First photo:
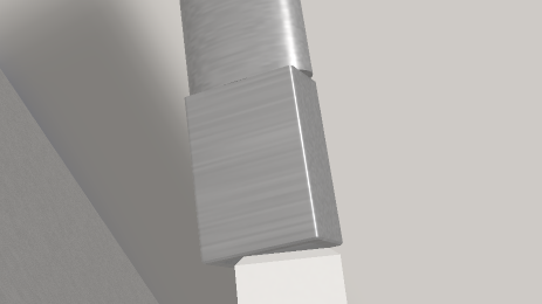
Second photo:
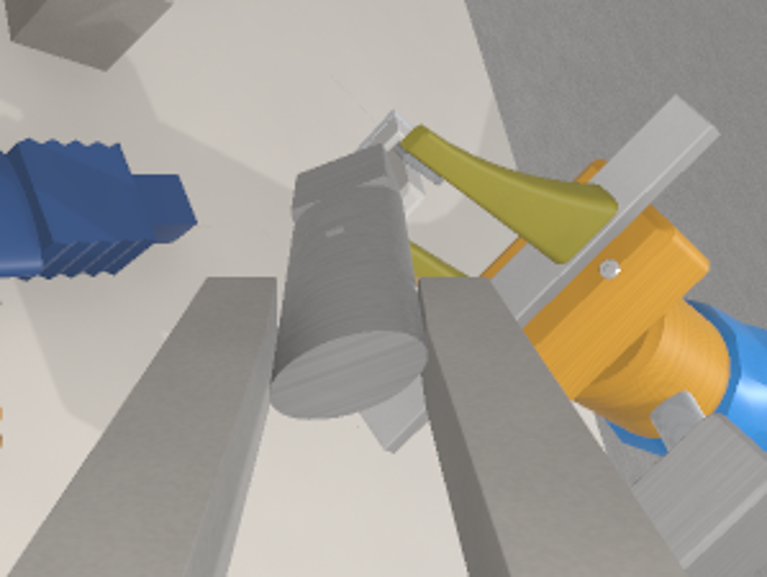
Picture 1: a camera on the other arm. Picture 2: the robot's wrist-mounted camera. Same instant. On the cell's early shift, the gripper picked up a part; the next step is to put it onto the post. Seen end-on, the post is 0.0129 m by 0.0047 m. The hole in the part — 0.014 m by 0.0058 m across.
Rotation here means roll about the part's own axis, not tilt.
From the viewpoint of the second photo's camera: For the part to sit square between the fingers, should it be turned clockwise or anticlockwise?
clockwise
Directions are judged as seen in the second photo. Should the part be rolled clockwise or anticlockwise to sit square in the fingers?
clockwise
